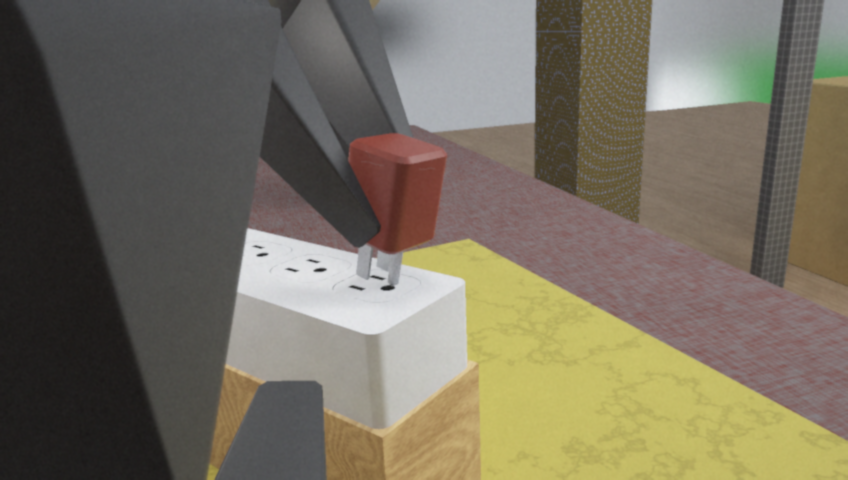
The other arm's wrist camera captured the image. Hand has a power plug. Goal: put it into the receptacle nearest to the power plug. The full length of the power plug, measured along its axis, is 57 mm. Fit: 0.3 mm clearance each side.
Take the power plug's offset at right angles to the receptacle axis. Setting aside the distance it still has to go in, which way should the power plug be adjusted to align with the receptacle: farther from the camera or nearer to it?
Nearer

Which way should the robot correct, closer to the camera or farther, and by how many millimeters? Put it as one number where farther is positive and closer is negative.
-3 mm

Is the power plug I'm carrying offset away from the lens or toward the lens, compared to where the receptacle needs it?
It's offset away from the lens.

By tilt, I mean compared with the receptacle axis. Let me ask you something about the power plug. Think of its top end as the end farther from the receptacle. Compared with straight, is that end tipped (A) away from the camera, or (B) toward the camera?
B

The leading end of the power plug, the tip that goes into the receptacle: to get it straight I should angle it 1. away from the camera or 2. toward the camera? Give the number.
2

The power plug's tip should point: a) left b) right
b

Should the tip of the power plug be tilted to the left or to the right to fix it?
The tip should be tilted to the right.

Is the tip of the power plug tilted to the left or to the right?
The tip is tilted to the left.

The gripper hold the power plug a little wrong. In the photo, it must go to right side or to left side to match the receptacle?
Left side
